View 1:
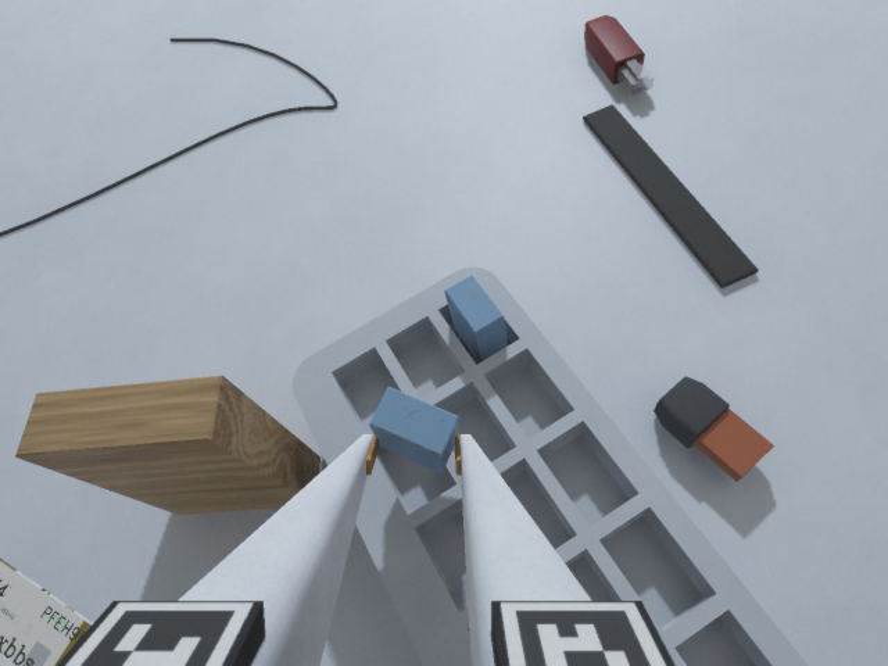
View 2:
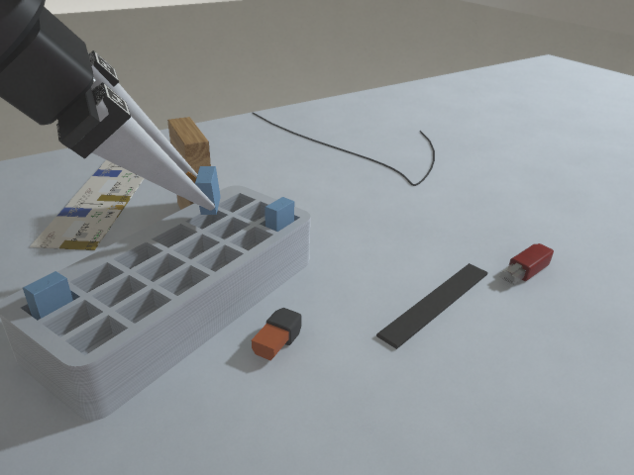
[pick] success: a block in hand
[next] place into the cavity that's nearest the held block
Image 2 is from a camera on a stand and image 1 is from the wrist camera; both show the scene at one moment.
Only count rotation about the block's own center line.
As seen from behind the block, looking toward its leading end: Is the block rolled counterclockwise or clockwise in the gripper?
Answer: clockwise
